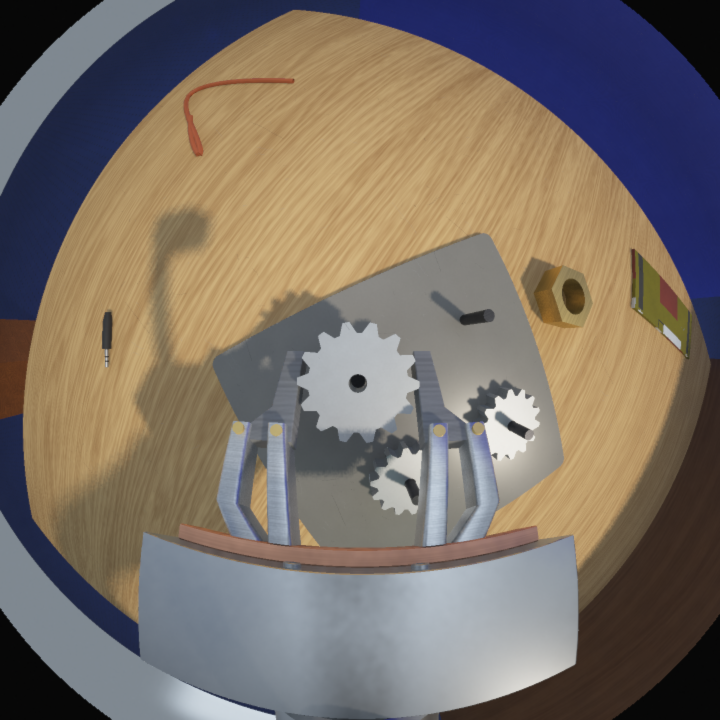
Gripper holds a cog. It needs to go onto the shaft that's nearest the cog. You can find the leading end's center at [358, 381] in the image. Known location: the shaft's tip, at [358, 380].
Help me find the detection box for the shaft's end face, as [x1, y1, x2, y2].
[351, 373, 365, 387]
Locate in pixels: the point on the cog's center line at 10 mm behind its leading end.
[357, 383]
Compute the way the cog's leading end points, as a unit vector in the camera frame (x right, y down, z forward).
[0.00, 0.01, 1.00]
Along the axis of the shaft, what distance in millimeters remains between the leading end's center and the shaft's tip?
Unclear from nearly end-on: roughly 0 to 12 mm. A side view would help.
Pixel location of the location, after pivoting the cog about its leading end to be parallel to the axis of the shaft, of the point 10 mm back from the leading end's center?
[359, 384]
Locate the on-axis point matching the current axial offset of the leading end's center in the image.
[359, 383]
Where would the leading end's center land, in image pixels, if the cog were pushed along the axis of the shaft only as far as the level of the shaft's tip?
[357, 378]
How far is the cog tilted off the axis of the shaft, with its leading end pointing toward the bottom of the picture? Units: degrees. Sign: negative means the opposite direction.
+4
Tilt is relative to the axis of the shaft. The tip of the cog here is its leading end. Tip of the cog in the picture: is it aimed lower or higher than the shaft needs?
lower
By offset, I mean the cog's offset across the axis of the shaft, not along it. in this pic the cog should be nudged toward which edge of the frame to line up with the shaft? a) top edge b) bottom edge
b
